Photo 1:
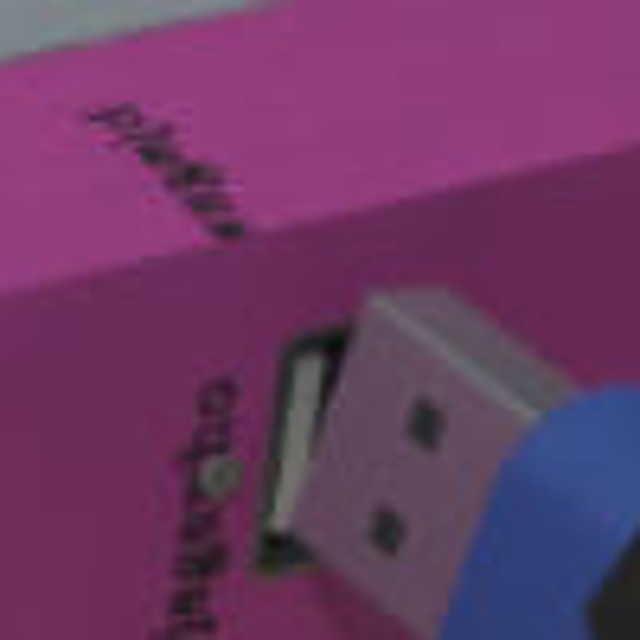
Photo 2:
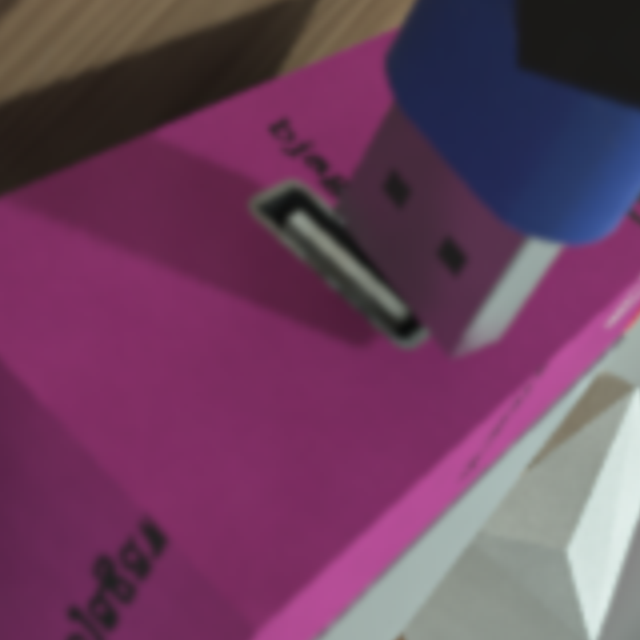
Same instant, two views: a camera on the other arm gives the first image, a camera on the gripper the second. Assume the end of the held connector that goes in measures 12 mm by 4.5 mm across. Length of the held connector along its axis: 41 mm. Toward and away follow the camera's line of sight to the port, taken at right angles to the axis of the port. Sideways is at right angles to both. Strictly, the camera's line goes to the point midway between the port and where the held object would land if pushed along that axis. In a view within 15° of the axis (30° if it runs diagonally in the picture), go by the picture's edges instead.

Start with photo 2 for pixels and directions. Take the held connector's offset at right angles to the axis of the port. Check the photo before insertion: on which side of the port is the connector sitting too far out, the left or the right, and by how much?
The right, 3.8 mm

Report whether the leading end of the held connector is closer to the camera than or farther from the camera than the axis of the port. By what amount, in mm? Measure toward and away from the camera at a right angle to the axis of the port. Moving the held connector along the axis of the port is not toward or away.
closer, 0.8 mm

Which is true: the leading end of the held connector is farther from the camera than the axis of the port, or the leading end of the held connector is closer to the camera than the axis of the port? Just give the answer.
closer

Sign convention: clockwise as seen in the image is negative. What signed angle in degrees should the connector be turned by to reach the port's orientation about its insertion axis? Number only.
13

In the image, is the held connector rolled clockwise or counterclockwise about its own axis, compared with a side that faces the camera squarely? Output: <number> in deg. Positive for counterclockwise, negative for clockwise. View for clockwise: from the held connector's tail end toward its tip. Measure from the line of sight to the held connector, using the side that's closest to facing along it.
-26

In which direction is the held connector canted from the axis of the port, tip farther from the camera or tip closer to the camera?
farther

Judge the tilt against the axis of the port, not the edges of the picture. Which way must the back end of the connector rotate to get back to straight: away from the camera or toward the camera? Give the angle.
Away from the camera, 8°

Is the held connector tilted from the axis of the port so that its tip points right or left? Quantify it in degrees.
right, 1°

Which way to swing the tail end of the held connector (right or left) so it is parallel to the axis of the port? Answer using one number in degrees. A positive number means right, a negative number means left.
1
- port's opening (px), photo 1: (324,448)
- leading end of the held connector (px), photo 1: (361,407)
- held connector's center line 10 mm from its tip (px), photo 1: (511,524)
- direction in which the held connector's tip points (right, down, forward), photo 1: [-0.46, -0.55, 0.70]
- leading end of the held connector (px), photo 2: (412,274)
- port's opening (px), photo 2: (347,260)
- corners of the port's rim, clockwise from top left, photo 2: (253,207), (296,184), (442,314), (403,344)
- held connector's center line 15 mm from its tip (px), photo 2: (517,103)
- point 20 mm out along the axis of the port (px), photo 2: (500,16)
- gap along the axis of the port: 2.4 mm
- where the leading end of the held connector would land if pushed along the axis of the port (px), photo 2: (394,301)
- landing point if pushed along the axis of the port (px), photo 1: (332,377)

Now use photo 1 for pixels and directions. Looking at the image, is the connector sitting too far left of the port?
No
